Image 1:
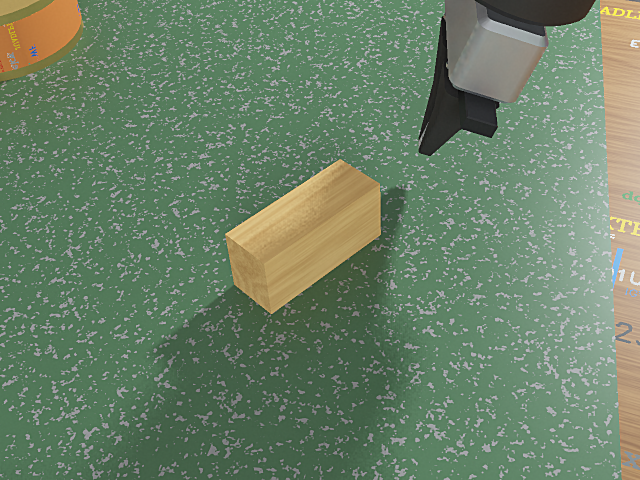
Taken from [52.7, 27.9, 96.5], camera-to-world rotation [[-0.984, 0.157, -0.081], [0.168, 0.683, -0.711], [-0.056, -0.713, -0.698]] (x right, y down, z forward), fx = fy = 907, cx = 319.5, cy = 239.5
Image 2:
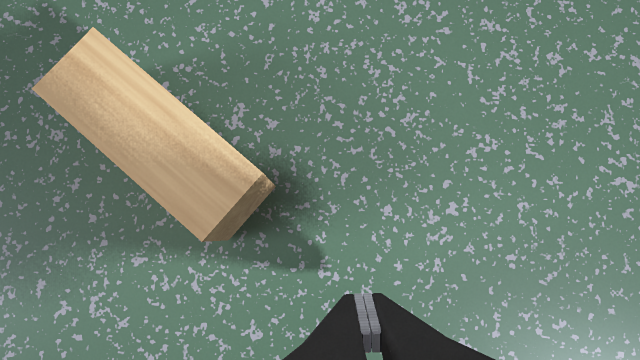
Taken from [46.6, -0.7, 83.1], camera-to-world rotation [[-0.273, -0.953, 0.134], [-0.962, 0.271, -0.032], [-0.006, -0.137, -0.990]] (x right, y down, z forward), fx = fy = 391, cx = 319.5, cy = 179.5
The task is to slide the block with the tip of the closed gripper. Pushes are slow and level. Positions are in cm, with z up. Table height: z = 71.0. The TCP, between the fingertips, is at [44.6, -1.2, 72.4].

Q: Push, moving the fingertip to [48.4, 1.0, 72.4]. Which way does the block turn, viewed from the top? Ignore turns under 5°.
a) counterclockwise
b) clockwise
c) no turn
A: c

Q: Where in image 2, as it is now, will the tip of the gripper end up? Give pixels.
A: [247, 190]

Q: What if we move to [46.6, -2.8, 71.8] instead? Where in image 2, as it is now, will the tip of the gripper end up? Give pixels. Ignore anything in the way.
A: [395, 214]
